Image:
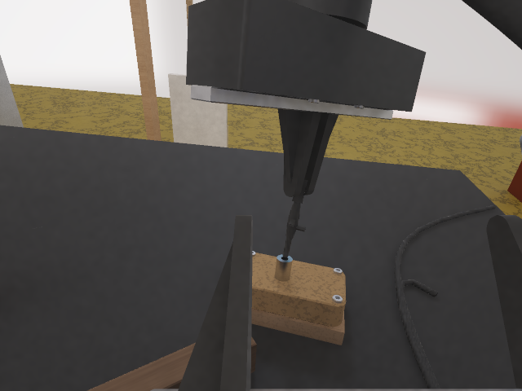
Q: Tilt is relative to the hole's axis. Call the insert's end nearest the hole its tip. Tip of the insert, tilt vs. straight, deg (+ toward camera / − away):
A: -9°
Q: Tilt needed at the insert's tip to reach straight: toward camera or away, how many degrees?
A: Toward, 9°
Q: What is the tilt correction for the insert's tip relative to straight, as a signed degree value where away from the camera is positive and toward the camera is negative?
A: -9°
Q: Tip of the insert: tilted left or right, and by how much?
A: Left by 4°
